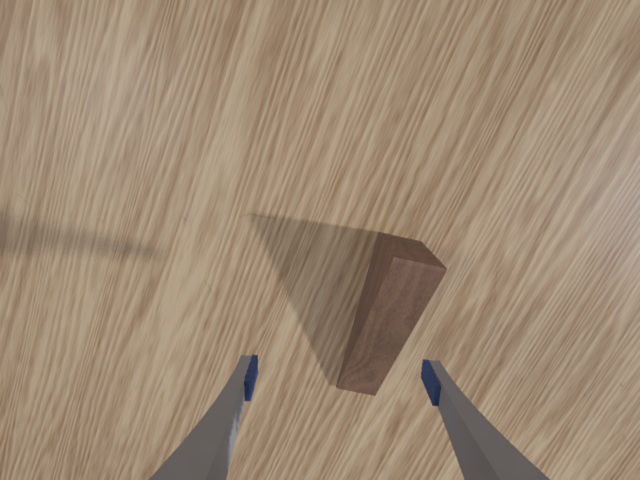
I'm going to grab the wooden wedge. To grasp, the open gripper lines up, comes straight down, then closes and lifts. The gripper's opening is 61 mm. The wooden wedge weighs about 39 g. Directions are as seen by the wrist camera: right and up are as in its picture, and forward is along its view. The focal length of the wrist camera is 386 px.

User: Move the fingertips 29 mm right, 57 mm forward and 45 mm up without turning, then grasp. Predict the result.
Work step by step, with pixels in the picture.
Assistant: Open fingertips: (332, 242) and (448, 245)
Their height above the table: 16 mm
Way in: clear.
The fingers overlap it by 30 mm from their tips.
Width at the pads: 25 mm
Once gripped, the pads press on it head-on.
Weight: about 39 g
Center of mass: (387, 306), 35 mm horizontally from the middle of where it's gripped
The pads can hold that.
Answer: It's held firmly, and lifts cleanly.

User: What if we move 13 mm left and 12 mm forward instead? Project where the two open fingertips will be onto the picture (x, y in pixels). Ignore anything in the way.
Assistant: (231, 353) and (381, 357)

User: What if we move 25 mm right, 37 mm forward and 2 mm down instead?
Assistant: (324, 342) and (454, 346)

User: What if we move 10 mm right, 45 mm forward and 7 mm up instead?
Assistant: (294, 319) and (418, 322)

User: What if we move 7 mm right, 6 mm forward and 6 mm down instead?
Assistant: (278, 373) and (434, 377)

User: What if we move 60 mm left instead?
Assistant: (97, 363) and (261, 367)

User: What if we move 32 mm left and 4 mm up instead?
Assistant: (172, 352) and (335, 356)

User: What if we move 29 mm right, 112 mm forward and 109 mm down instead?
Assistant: (328, 473) and (420, 475)
